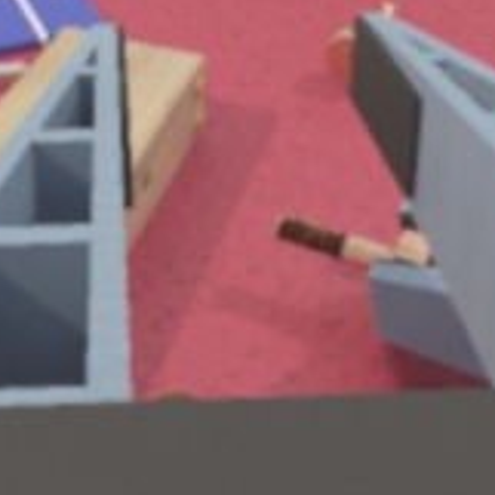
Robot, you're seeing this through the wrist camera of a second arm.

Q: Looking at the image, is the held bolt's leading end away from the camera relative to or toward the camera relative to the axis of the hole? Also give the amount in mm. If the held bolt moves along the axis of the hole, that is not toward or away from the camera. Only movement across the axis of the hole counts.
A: Hard to tell from this view: somewhere between 9.0 mm toward and 2.0 mm away. I'd look again from closer, or from another side.
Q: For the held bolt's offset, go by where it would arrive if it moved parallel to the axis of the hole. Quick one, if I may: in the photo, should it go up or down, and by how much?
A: Up, 1.5 mm
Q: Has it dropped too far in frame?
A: Yes
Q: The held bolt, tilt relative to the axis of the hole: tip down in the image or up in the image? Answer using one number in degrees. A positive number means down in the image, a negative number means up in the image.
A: -5
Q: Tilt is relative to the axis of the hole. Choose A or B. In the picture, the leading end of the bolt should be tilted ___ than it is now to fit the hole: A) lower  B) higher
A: A
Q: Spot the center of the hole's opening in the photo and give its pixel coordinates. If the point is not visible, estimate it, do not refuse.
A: x=146, y=184
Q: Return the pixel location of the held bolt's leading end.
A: x=279, y=225
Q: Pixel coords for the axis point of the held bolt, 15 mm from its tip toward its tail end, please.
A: x=352, y=249
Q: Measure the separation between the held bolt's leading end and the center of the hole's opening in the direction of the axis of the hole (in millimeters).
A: 30.3 mm
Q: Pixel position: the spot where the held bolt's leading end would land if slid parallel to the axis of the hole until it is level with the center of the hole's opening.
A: x=139, y=189
